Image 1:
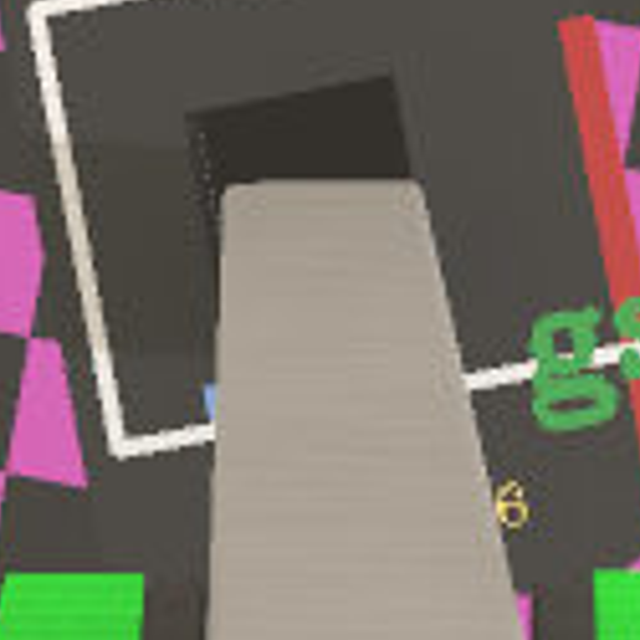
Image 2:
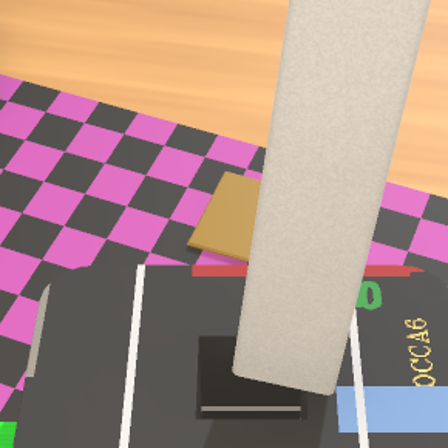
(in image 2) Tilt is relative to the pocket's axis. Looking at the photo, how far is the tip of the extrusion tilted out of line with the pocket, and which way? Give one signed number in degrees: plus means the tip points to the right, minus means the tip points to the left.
-6°
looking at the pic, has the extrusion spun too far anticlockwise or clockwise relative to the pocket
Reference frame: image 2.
clockwise
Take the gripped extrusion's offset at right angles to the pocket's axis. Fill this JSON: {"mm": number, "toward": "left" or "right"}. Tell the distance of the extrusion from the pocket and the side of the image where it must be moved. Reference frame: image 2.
{"mm": 4, "toward": "left"}
